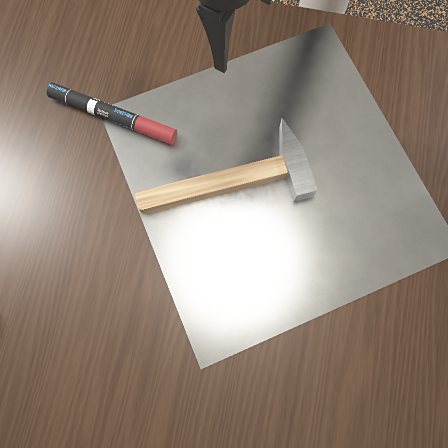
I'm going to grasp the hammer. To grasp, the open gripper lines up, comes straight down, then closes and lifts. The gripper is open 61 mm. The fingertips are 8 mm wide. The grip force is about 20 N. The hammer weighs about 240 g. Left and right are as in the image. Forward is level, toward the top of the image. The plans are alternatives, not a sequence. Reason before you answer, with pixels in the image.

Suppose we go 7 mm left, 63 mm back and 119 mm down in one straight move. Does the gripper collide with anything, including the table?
Path of the gripper's tip: [243, 34] to [231, 180]
Height above the table: 147 mm to 27 mm
Nothing is in the way.
Answer: No.

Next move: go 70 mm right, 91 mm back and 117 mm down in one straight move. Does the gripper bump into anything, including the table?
Path of the gripper's tip: [243, 34] to [316, 208]
Height above the table: 147 mm to 30 mm
Nothing is in the way.
Answer: No.

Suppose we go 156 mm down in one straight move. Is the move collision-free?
Path of the gripper's tip: [243, 34] to [237, 136]
Height above the table: 147 mm to -10 mm
After 147 mm, a finger hits the table at [250, 106].
Answer: No.
